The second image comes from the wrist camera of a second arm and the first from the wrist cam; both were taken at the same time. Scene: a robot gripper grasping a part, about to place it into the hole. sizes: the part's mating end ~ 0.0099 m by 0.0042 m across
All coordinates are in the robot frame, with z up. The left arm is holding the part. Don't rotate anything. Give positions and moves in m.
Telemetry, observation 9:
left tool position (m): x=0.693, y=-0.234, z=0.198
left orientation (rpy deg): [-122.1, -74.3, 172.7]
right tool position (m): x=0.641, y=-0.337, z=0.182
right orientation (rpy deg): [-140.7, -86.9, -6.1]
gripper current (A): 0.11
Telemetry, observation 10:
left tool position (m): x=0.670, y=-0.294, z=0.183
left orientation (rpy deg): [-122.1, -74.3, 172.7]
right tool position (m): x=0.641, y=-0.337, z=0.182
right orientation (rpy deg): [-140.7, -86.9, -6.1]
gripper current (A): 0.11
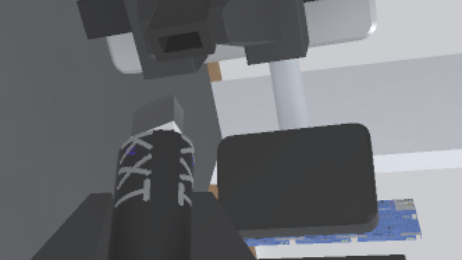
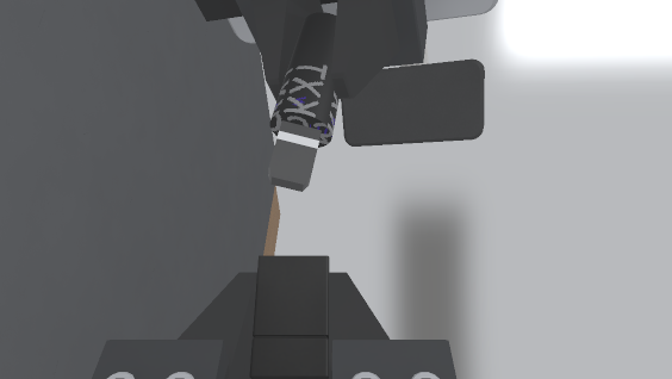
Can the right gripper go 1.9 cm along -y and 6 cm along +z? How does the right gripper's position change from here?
x=0.000, y=-0.019, z=0.060
